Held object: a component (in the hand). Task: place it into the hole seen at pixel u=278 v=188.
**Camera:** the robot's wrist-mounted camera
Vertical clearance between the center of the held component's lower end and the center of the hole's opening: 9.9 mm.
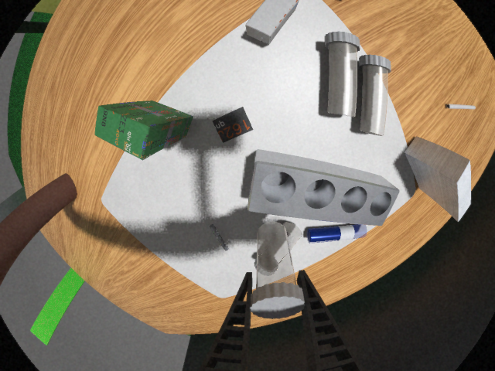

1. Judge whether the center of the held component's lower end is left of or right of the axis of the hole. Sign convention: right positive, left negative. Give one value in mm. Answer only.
-10
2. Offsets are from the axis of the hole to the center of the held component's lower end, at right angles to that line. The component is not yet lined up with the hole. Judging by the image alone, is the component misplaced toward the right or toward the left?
Toward the left
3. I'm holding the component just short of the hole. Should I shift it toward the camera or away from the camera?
I should shift it toward the camera.
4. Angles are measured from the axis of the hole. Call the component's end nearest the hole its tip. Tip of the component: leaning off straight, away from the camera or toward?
Away
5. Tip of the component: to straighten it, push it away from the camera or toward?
Toward
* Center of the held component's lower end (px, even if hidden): (271, 232)
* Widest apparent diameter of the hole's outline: 35 px
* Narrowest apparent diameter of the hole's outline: 31 px
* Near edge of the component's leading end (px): (270, 222)
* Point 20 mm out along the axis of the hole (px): (280, 200)
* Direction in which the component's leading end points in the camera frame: [0.06, -0.40, 0.91]
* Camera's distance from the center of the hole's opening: 14.2 cm
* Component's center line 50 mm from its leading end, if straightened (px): (274, 280)
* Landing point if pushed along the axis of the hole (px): (271, 225)
